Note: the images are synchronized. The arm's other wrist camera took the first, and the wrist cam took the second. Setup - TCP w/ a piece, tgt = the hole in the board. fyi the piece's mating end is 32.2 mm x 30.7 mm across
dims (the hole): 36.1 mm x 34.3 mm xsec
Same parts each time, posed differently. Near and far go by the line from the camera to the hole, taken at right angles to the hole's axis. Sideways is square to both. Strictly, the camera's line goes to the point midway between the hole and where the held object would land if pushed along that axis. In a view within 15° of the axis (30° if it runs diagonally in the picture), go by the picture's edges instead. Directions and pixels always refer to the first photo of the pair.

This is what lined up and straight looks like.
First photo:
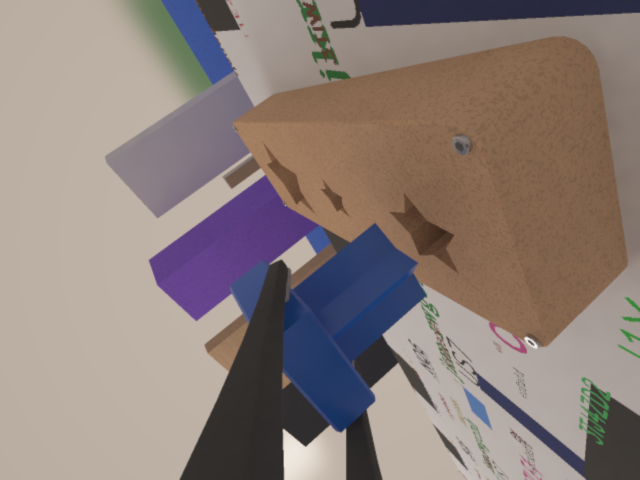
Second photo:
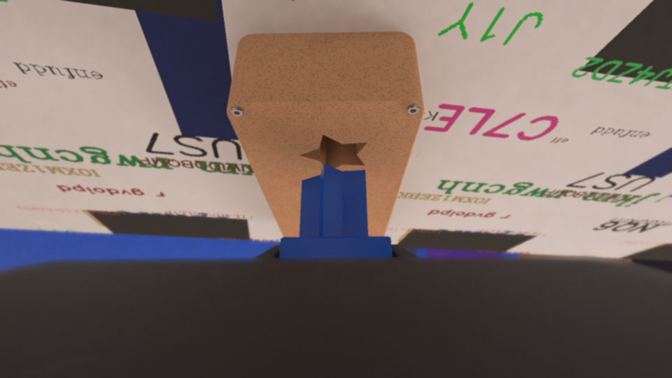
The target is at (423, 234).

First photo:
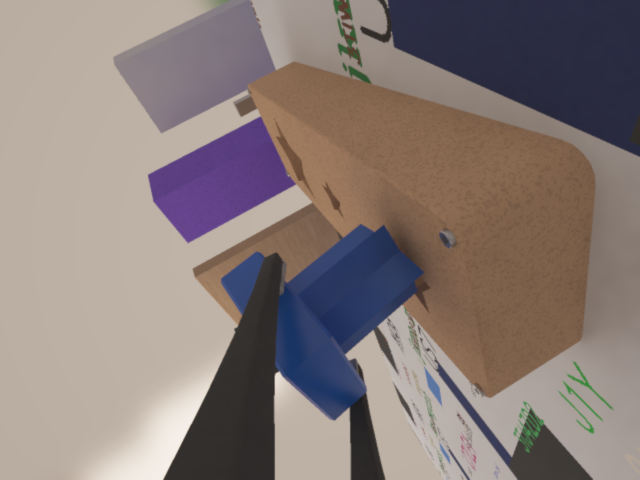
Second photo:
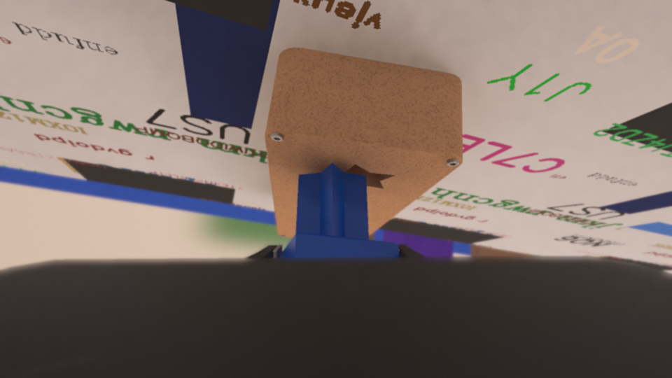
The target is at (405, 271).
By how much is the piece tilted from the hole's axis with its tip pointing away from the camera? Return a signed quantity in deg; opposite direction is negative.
+3
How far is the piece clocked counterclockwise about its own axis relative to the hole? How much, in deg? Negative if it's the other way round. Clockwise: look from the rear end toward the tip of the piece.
-11
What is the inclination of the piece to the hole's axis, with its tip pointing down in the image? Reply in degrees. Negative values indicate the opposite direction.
-10

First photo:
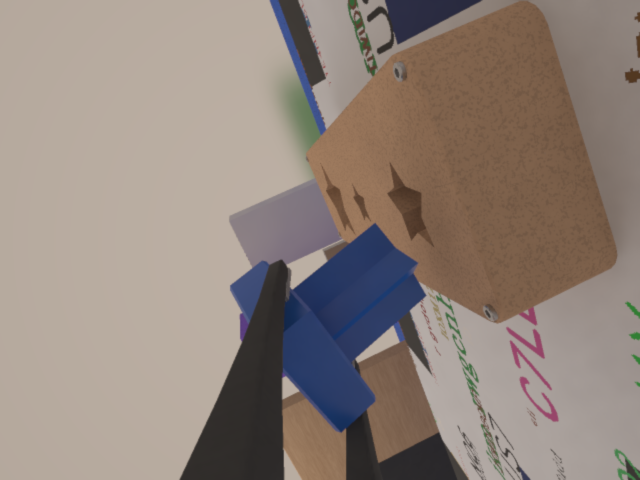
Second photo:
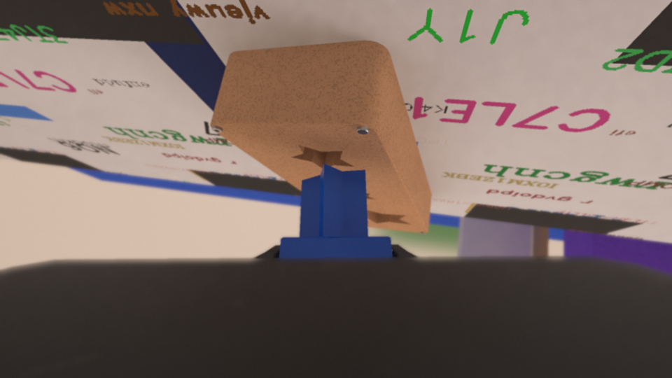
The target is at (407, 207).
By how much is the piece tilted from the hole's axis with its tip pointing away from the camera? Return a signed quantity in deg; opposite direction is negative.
+5
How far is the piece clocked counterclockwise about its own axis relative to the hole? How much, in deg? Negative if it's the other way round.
-17
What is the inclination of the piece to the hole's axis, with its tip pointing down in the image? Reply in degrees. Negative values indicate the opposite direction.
-14

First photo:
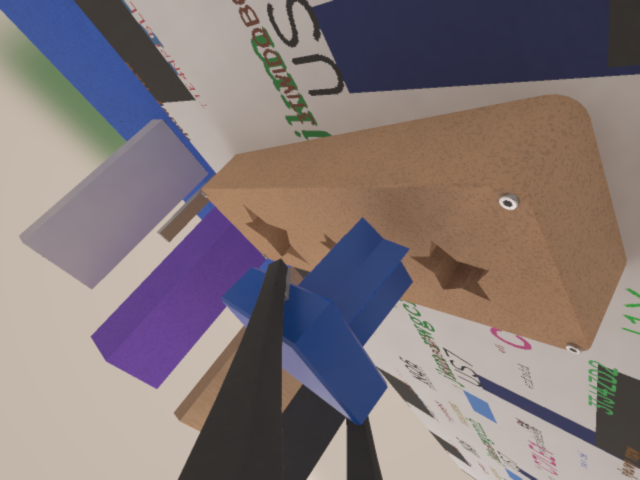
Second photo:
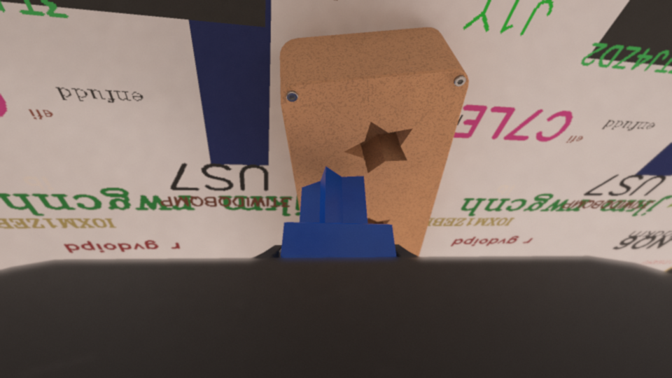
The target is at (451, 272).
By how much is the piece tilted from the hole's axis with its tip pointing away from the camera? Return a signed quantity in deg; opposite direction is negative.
+4
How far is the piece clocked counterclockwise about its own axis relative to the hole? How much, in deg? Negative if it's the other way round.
-5
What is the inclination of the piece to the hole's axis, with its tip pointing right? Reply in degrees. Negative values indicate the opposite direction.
+4

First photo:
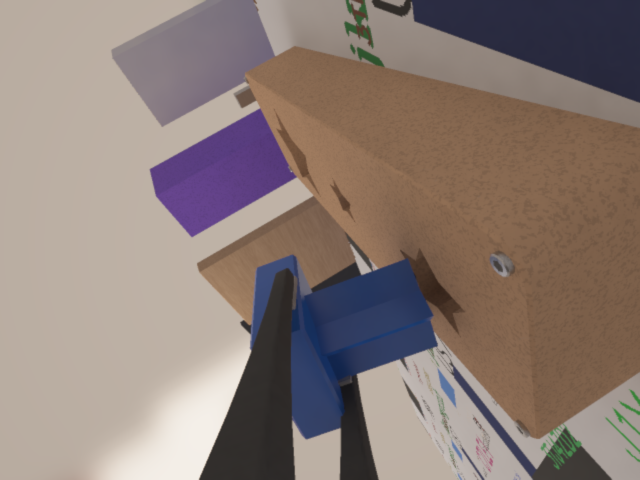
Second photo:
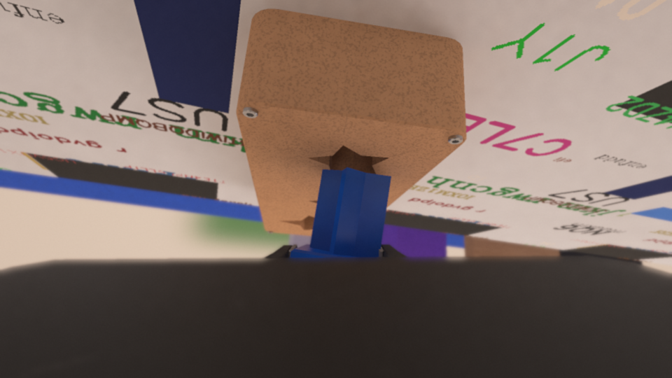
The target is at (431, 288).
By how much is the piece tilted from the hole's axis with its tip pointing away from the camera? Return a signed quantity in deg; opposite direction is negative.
-5
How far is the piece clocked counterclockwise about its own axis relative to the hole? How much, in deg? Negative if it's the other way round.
+10
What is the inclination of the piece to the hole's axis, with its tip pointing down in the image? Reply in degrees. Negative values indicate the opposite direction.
+12

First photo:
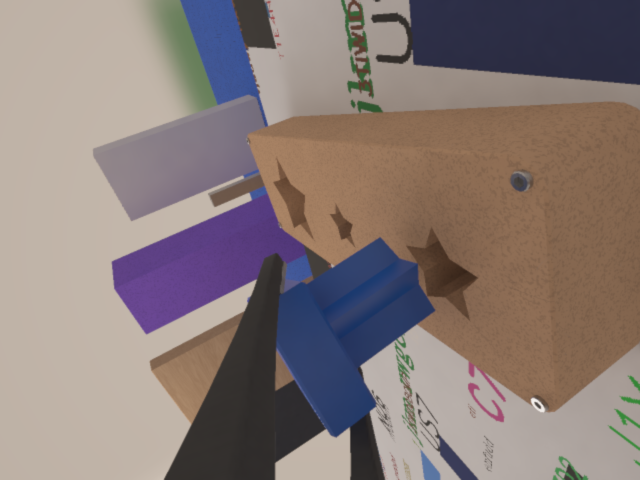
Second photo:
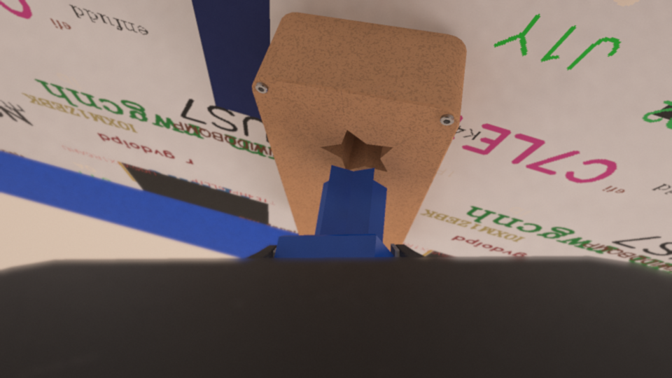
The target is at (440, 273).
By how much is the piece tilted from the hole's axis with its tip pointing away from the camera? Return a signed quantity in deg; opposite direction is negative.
-3
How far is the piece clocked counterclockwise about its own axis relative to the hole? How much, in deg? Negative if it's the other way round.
+23
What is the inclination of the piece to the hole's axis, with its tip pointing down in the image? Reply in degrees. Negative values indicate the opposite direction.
-4
